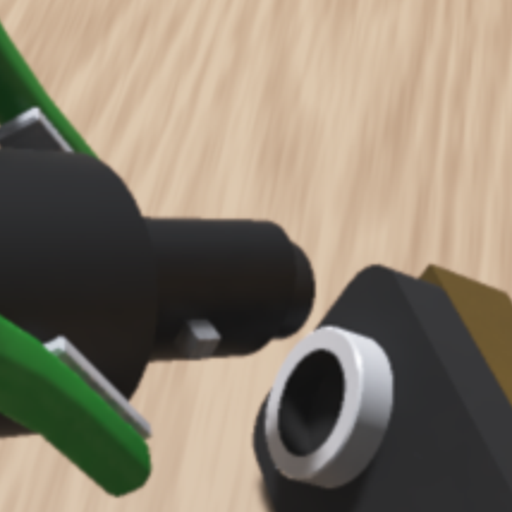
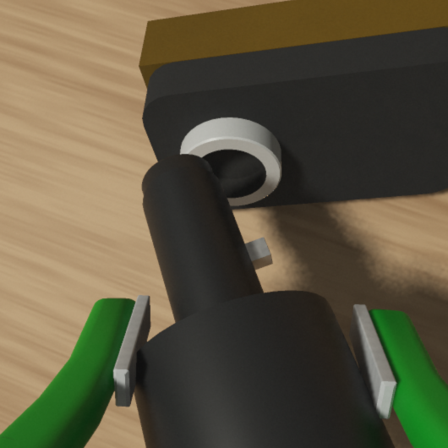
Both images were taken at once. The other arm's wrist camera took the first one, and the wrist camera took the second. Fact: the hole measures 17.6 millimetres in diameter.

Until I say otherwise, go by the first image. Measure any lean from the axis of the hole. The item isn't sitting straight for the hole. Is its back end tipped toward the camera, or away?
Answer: Toward
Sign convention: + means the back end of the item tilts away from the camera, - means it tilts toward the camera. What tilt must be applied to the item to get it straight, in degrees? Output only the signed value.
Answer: +13
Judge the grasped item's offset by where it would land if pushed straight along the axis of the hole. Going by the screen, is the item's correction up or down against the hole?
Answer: The correction is down on the screen.
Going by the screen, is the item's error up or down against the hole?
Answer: The error is up on the screen.
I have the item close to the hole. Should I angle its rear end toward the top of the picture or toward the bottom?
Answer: Top
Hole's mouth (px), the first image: (310, 402)
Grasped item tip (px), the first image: (281, 288)
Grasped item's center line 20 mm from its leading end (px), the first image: (181, 290)
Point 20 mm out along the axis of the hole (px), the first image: (205, 371)
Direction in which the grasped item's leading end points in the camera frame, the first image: [0.75, -0.12, 0.65]
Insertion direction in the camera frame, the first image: [0.83, 0.19, 0.53]
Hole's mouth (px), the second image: (229, 175)
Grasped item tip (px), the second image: (176, 178)
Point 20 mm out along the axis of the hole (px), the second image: (226, 243)
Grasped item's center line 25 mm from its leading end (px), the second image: (209, 276)
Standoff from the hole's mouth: 11 mm
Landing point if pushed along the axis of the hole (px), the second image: (180, 141)
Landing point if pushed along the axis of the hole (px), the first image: (336, 307)
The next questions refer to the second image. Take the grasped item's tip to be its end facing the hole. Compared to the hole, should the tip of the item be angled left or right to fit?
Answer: Right.
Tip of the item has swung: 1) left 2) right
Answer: 1
